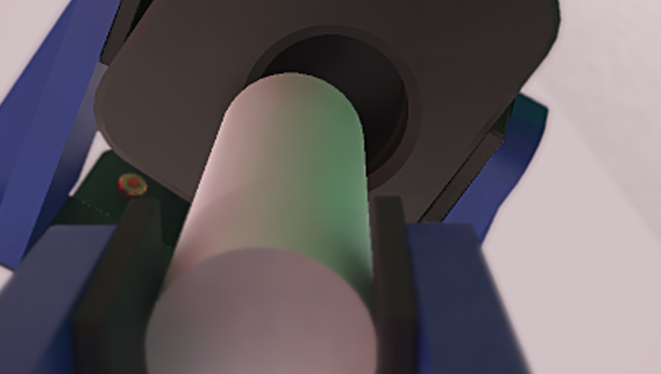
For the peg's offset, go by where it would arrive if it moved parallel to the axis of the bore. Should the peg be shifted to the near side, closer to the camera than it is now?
Yes
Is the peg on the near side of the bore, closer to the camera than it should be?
No
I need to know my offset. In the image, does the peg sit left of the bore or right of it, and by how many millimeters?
Left of it, 4 mm
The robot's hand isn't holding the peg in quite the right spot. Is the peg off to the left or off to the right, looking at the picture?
It's off to the left.
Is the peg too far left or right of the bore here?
left
